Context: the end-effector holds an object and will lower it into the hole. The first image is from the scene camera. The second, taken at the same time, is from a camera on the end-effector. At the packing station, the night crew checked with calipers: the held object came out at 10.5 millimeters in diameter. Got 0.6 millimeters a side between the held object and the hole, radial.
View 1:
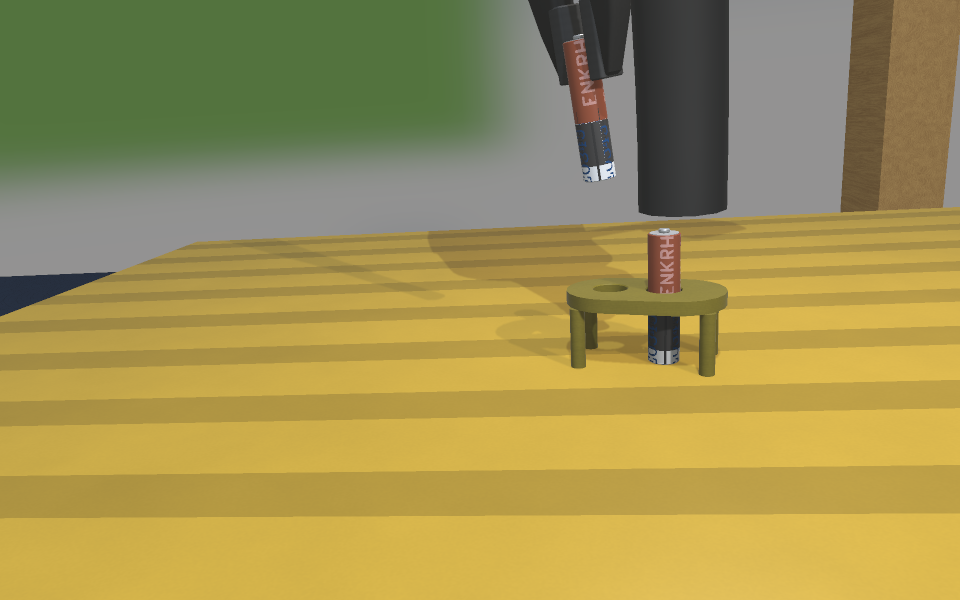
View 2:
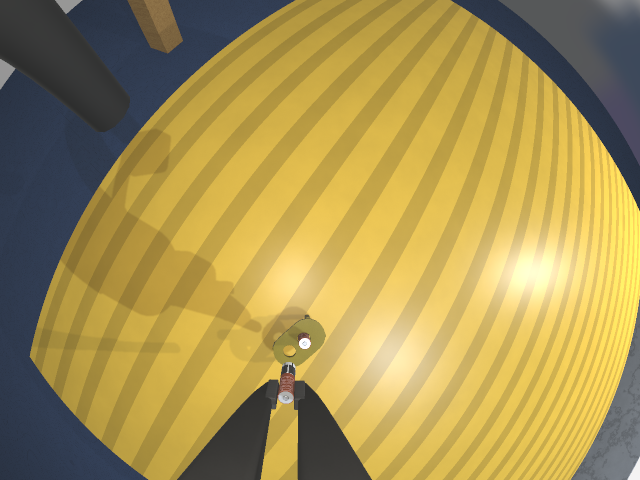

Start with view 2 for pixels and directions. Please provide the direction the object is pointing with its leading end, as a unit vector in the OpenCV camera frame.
[-0.07, 0.03, 1.00]

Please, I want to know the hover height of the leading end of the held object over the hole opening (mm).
37 mm

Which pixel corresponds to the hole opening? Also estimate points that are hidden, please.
[289, 351]

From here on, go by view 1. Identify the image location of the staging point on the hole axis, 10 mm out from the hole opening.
[609, 259]

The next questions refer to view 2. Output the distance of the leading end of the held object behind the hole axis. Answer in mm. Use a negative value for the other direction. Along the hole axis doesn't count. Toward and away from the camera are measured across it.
3

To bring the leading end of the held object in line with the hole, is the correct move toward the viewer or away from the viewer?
toward

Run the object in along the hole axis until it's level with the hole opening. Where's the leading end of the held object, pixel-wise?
[289, 355]

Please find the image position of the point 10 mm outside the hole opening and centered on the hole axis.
[289, 354]

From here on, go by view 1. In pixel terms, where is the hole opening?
[610, 287]

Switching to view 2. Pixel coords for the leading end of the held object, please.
[288, 367]

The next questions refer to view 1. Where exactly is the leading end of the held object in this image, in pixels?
[599, 179]

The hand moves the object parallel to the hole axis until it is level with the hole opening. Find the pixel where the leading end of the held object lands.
[601, 289]

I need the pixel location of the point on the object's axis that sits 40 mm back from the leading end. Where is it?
[581, 52]

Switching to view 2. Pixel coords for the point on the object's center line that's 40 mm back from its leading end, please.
[286, 394]

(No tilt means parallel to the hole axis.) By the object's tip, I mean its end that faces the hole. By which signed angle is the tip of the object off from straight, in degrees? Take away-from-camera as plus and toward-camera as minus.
-8.0°

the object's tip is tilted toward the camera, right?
yes

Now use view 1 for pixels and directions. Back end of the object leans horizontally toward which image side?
Left

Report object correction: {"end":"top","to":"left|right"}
{"end":"top","to":"right"}

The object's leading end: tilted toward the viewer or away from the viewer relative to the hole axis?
away
